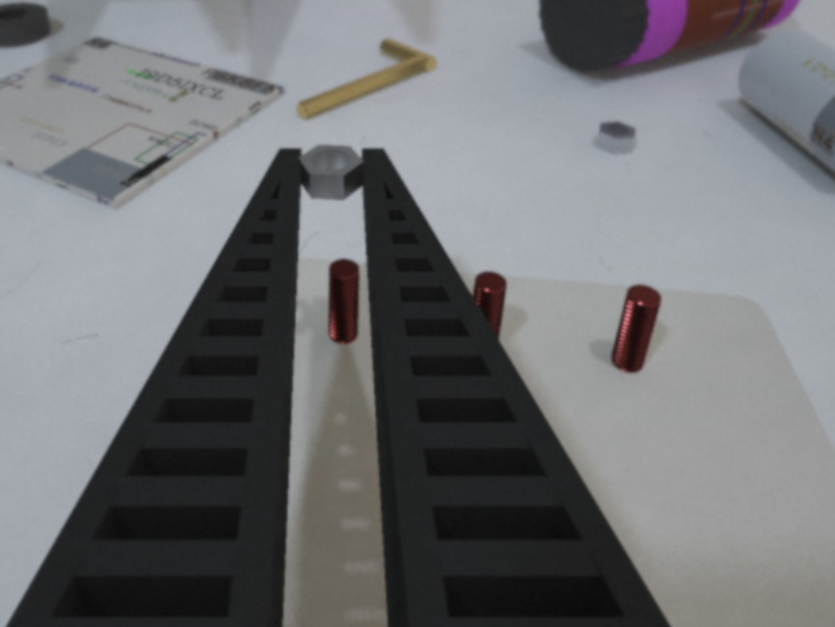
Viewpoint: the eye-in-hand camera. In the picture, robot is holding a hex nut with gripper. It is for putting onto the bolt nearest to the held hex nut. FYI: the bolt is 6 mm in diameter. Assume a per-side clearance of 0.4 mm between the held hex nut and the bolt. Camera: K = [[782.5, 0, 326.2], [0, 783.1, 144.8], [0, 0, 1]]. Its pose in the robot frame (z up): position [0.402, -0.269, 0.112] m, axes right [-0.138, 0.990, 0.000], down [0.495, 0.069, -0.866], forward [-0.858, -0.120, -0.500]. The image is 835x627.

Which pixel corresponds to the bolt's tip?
x=344, y=267

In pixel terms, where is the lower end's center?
x=331, y=184

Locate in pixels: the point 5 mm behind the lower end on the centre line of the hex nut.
x=330, y=159

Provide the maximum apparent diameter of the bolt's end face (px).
31

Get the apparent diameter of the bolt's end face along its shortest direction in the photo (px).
20

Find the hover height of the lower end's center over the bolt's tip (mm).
19.7

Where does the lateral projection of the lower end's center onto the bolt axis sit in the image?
x=345, y=178

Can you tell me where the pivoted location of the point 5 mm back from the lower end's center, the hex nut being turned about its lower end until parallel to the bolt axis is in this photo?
x=331, y=159

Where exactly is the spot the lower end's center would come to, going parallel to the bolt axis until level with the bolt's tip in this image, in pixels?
x=331, y=275

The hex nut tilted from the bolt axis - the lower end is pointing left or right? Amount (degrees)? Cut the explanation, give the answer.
1 deg right

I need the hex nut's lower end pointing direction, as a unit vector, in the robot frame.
[0.00, 0.02, -1.00]

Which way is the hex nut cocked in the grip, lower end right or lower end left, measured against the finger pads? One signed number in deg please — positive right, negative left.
+1

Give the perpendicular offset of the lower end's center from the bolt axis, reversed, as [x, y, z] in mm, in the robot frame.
[-2.5, 2.1, 0.0]

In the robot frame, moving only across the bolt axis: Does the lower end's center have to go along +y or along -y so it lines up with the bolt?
+y

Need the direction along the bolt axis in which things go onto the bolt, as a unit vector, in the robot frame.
[0.00, 0.00, -1.00]

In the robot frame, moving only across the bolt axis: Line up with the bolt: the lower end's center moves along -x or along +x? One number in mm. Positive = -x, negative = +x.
+2.5

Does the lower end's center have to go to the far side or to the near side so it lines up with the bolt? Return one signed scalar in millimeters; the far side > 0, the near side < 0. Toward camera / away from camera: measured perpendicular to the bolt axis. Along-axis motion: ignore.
+2.2

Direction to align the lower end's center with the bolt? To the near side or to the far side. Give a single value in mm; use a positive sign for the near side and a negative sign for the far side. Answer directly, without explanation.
-2.2
